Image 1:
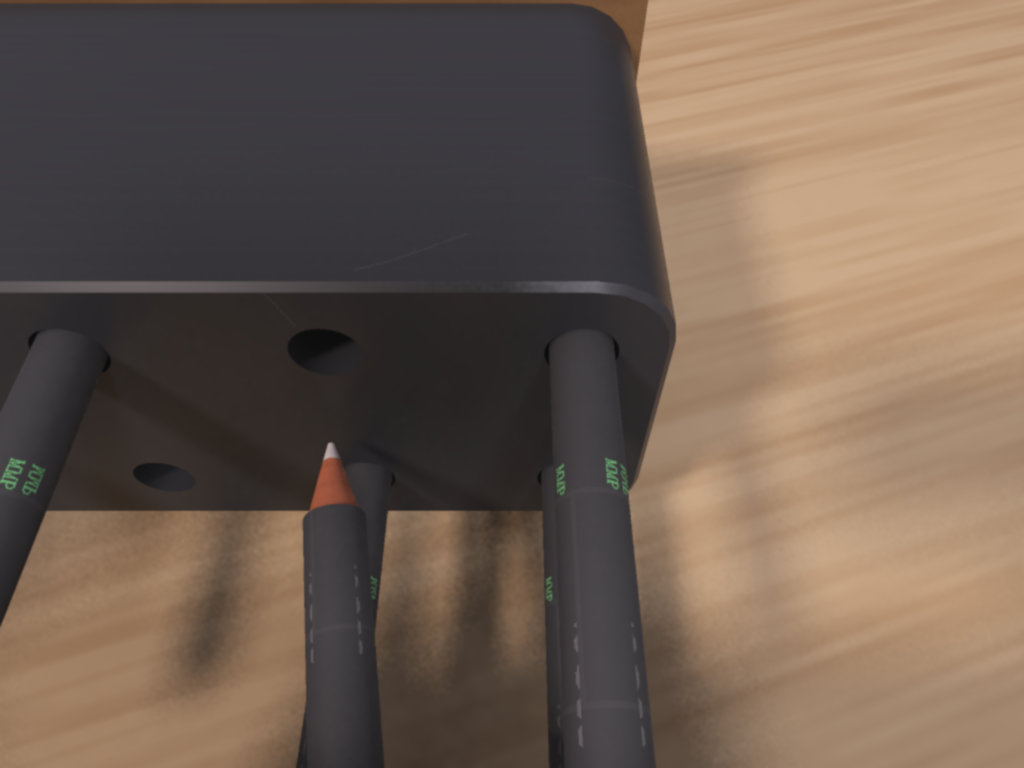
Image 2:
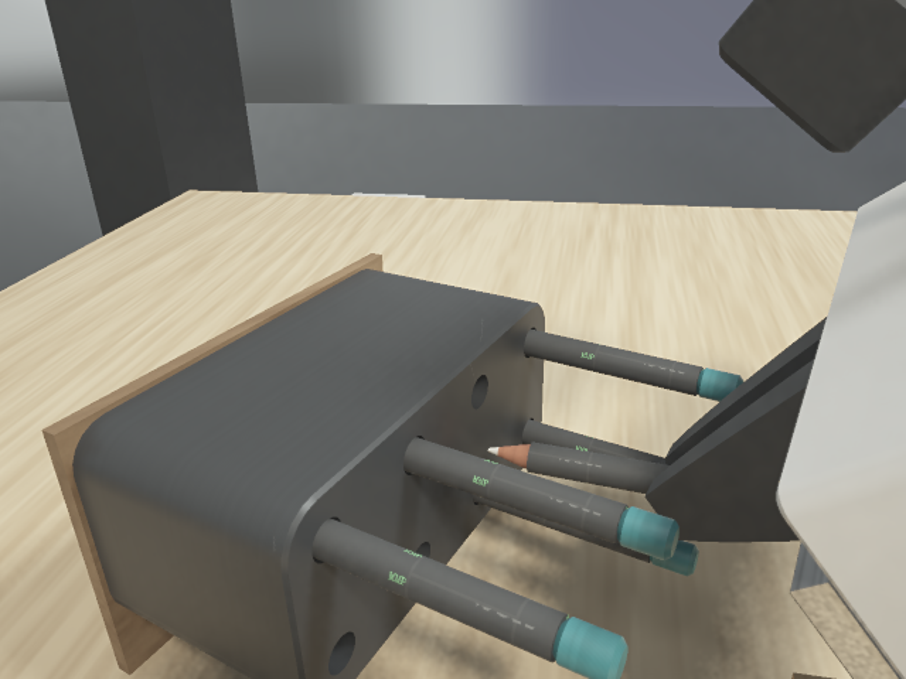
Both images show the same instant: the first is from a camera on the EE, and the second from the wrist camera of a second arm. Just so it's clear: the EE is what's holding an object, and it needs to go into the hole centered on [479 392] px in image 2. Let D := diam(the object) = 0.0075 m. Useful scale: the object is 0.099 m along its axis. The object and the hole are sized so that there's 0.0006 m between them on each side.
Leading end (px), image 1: (331,444)
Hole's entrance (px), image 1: (325,353)
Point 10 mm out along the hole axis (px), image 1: (312,425)
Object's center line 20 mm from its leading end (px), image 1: (338,590)
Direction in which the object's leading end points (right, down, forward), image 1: [-0.18, -0.79, 0.59]
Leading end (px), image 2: (488,449)
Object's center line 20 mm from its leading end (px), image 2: (567,463)
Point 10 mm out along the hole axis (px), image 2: (516,402)
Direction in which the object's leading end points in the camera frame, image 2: [-0.94, -0.12, 0.32]
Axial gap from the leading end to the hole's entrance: 3 mm
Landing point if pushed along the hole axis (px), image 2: (476,446)
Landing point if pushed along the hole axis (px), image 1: (334,423)
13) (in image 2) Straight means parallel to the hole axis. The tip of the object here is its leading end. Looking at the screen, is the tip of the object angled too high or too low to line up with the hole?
Too low
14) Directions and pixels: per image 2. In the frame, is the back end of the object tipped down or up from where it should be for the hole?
up
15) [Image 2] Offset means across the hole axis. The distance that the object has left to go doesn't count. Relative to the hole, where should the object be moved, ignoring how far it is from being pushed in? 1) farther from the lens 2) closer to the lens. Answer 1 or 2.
2
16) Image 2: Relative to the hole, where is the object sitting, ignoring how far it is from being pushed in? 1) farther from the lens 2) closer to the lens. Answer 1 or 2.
1
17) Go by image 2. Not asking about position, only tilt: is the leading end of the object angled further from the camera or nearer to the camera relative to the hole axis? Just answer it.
Nearer
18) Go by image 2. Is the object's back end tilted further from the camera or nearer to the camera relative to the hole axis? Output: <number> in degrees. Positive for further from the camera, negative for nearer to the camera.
8
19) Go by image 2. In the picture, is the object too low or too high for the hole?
It's too low in the picture.
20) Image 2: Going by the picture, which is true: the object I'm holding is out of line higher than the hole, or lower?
lower
